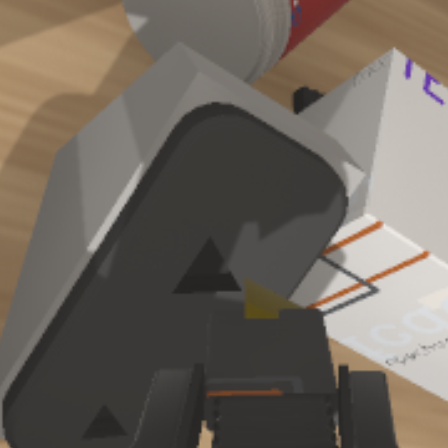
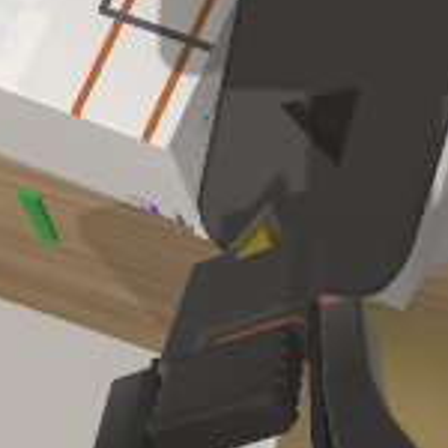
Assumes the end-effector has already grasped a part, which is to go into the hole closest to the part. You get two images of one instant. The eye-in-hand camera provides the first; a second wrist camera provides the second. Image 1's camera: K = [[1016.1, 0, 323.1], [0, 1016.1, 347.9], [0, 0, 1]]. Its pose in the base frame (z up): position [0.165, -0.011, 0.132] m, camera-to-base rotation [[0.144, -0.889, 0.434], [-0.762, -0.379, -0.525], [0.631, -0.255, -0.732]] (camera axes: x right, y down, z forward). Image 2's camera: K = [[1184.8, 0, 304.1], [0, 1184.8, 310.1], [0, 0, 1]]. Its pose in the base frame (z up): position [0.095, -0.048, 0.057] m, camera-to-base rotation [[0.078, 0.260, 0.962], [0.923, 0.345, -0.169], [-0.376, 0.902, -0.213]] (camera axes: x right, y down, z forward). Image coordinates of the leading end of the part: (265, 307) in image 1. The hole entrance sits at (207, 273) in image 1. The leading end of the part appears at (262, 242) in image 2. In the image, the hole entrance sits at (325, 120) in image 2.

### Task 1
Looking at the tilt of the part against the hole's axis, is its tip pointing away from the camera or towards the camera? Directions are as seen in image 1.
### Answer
Away
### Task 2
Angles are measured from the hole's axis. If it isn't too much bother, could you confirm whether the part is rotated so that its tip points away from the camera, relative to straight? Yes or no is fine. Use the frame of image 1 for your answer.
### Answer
Yes
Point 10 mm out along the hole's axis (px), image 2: (303, 137)
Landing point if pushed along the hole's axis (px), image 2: (327, 181)
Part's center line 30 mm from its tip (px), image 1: (272, 406)
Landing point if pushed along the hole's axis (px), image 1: (223, 226)
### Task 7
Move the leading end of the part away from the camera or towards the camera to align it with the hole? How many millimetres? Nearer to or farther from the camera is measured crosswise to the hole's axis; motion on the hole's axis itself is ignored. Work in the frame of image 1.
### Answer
Away, 6.9 mm
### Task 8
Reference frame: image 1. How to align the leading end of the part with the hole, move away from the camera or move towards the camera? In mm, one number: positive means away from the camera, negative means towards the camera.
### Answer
6.9
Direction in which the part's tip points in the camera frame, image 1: [-0.08, -0.43, 0.90]
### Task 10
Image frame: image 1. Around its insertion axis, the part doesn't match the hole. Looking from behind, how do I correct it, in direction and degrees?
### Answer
Clockwise by 34°
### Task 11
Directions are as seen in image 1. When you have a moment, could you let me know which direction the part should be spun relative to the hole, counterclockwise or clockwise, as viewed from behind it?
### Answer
Clockwise
